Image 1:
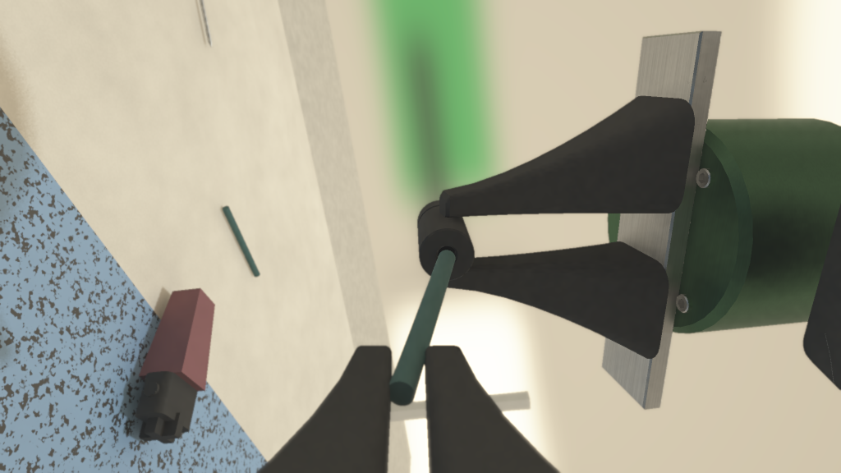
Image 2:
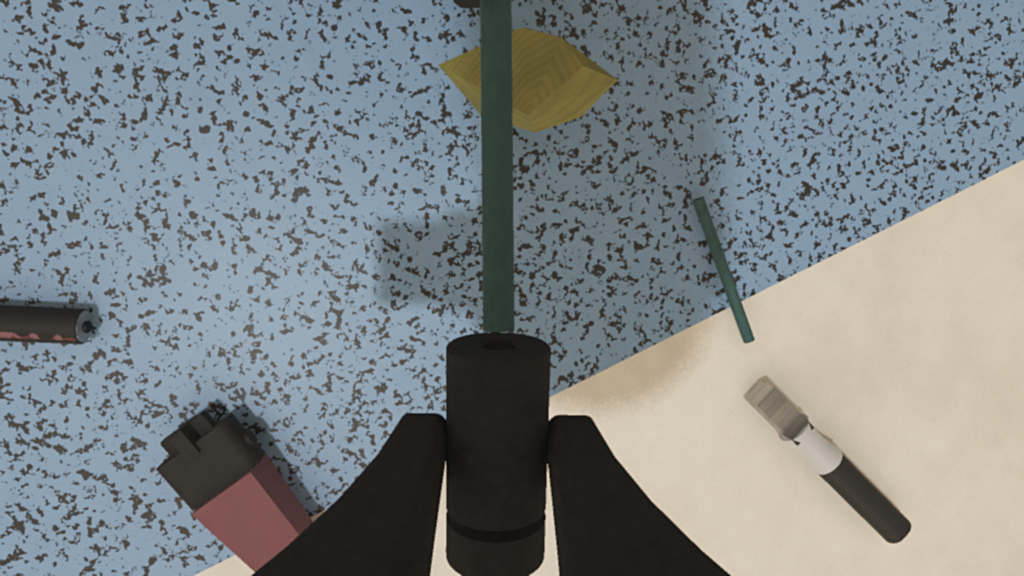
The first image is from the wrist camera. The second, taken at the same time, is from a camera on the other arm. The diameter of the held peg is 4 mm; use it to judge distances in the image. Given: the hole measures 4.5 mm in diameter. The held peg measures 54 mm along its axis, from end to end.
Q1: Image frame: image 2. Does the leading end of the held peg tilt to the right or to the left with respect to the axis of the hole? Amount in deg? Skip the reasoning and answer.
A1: 1° right

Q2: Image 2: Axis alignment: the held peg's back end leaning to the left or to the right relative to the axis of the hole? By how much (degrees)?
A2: 1° left

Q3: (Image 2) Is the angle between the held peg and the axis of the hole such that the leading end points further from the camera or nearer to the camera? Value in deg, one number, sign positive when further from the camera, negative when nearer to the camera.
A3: -11

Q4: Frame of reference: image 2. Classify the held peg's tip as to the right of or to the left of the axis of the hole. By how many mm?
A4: 0.0 mm
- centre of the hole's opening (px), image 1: (446, 255)
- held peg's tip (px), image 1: (446, 258)
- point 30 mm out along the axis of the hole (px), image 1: (458, 309)
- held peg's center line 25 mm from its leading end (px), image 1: (431, 304)
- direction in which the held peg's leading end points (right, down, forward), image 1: [0.17, -0.31, 0.94]
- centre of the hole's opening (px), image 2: (498, 344)
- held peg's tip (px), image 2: (498, 330)
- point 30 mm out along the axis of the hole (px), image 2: (502, 100)
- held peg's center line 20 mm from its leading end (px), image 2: (497, 173)
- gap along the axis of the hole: 1.7 mm
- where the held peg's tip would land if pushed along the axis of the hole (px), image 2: (498, 344)
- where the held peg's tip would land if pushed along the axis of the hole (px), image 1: (446, 255)
